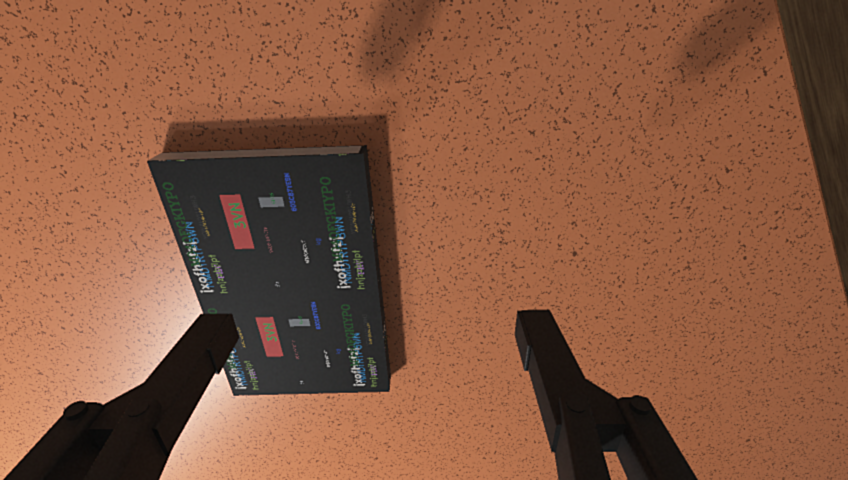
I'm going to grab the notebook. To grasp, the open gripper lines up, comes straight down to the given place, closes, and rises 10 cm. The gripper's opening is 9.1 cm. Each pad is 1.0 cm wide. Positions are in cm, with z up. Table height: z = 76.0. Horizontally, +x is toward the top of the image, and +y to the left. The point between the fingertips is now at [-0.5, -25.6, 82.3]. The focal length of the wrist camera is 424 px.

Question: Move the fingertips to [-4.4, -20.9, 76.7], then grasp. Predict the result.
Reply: It's held firmly, and lifts cleanly.

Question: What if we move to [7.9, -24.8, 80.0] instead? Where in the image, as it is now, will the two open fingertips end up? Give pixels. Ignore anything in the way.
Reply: [174, 34] and [502, 28]

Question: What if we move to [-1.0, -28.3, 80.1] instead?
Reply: [332, 296] and [574, 293]

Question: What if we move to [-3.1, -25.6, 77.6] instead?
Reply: [287, 299] and [487, 297]
